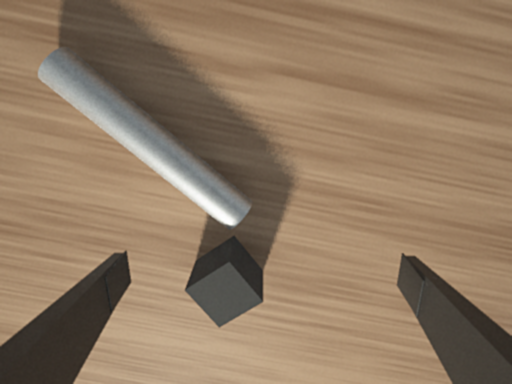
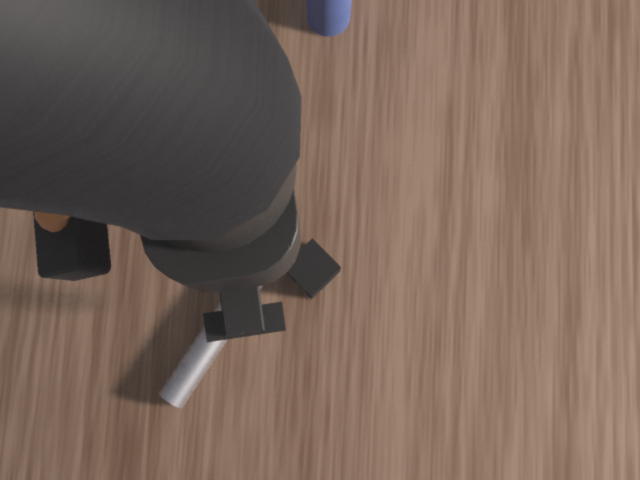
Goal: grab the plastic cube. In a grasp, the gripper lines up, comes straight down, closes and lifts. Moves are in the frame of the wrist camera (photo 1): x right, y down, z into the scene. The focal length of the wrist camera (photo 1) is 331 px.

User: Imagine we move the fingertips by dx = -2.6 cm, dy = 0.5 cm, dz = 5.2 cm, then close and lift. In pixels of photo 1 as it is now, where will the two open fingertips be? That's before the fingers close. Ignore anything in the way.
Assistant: (117, 253) and (304, 255)

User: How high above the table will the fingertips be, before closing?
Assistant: 0.9 cm

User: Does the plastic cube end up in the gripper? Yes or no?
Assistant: No

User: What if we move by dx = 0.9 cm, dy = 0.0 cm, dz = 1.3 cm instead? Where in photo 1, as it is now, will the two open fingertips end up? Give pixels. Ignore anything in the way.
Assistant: (164, 258) and (407, 261)

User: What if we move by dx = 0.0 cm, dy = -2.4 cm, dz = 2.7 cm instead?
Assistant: (152, 199) and (372, 200)

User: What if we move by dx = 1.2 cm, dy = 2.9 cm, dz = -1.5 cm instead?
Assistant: (150, 365) and (458, 371)

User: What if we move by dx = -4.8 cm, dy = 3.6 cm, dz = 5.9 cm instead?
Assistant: (82, 308) and (262, 310)
